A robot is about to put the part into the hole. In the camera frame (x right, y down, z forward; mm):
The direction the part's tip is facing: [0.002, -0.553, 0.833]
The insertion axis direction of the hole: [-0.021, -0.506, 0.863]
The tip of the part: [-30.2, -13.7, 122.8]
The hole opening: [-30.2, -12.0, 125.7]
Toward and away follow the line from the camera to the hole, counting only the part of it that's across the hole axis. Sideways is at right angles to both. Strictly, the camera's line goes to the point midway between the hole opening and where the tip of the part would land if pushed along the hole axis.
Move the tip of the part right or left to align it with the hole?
Right

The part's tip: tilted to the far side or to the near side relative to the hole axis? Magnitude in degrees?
Near side, 3°

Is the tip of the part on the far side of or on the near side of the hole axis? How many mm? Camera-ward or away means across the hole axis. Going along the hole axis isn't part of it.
Near side, 2.5 mm
